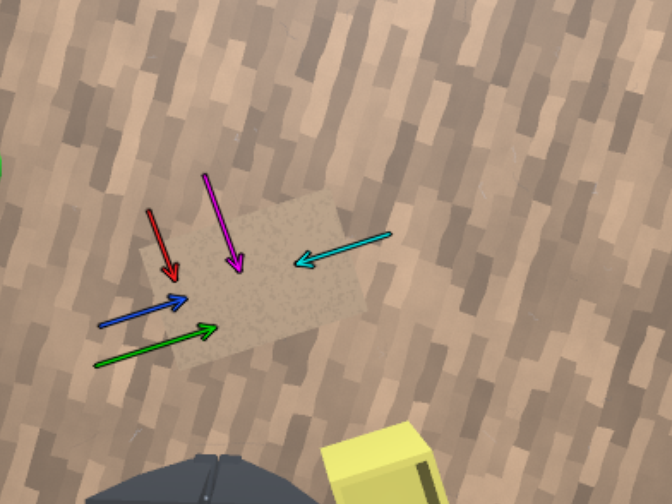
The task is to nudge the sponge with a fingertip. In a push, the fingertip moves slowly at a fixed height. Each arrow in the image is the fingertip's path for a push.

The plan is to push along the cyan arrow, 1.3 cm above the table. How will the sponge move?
It slides along with almost no turn.
